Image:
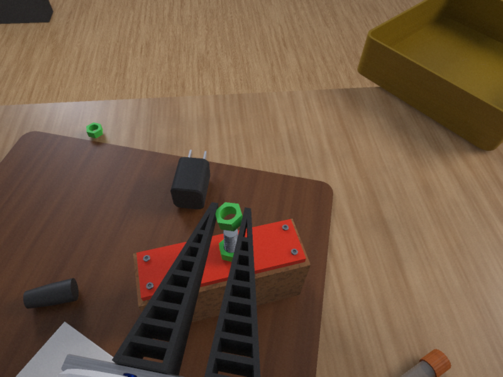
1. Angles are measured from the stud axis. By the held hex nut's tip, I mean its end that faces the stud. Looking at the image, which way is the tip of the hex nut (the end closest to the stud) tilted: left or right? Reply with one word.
right
